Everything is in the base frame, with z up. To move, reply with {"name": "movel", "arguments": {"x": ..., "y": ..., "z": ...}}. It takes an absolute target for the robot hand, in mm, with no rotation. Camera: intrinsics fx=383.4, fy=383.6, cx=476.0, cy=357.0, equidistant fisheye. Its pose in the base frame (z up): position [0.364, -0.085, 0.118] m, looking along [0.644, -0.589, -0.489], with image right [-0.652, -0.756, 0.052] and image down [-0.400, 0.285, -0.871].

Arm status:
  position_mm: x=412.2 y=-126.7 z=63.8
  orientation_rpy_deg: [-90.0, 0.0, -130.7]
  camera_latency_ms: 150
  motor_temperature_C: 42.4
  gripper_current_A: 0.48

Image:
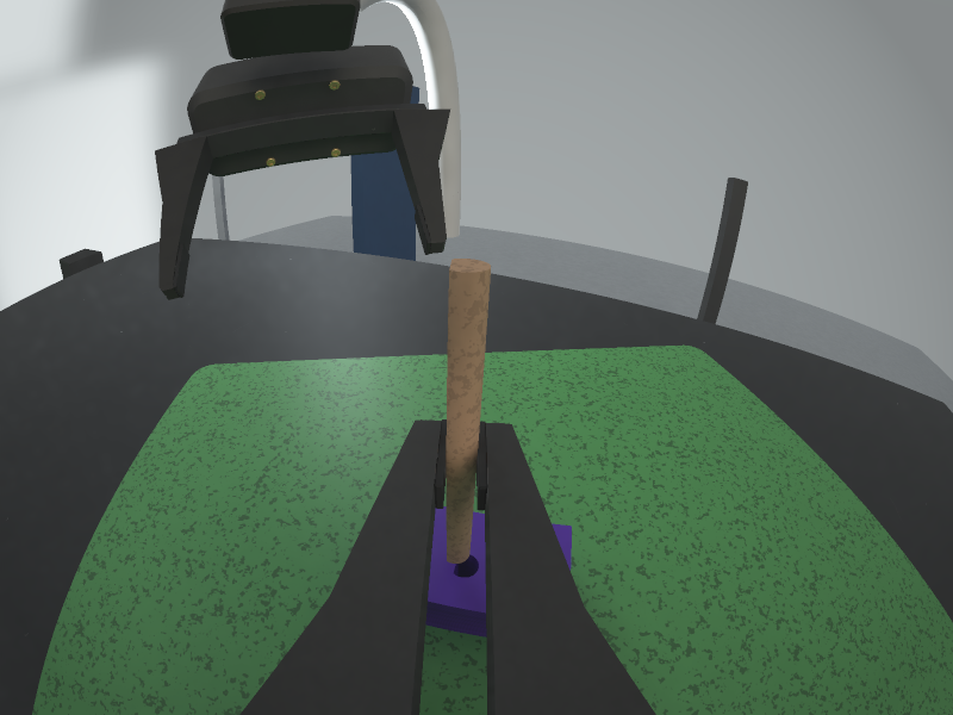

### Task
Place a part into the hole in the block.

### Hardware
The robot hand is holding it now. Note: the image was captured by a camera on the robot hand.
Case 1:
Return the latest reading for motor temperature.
42.4 C
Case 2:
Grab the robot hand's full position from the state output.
x=412.2 y=-126.7 z=63.8
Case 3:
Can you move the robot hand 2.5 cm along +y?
{"name": "movel", "arguments": {"x": 412.2, "y": -101.7, "z": 63.8}}
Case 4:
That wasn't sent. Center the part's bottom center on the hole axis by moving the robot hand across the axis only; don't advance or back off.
{"name": "movel", "arguments": {"x": 409.3, "y": -127.6, "z": 63.8}}
